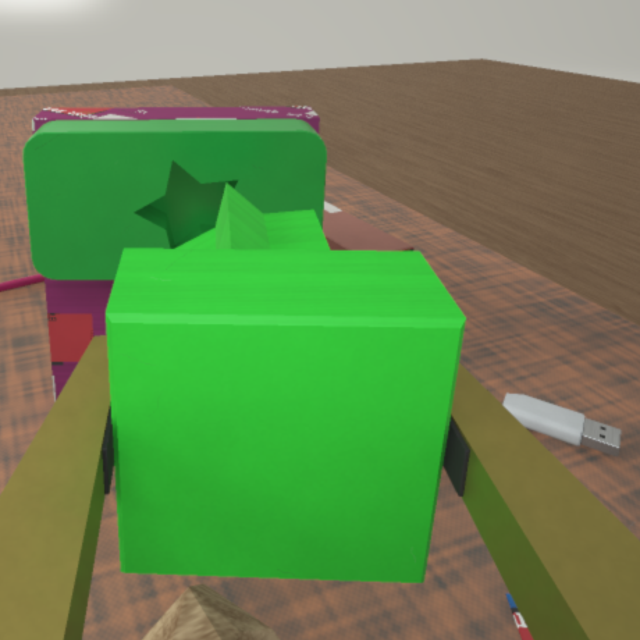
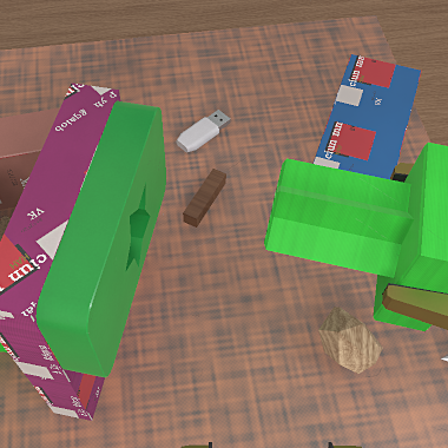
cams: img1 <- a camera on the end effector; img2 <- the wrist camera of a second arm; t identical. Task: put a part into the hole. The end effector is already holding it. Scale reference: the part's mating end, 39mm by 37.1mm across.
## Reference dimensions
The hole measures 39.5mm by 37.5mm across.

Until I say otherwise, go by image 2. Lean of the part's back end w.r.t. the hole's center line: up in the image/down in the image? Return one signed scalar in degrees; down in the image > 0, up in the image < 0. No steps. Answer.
3
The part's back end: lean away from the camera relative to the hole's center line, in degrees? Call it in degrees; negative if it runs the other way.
1
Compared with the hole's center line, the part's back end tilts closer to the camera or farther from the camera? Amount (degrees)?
farther, 1°
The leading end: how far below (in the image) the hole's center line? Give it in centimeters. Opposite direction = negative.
-1.88
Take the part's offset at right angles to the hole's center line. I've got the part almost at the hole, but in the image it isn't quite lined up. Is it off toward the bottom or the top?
top
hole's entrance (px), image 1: [191, 212]
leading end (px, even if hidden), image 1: [248, 248]
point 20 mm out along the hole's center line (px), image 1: [191, 234]
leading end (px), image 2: [272, 207]
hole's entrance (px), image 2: [138, 231]
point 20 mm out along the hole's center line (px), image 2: [184, 239]
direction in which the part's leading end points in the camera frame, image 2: [-0.97, -0.22, 0.09]
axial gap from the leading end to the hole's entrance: 5.33 cm
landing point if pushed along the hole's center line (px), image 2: [145, 186]
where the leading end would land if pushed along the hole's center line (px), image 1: [235, 184]
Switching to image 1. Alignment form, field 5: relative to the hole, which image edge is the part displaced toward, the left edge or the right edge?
Right edge
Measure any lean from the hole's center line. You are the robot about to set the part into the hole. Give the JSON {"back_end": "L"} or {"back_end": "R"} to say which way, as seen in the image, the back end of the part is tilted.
{"back_end": "L"}
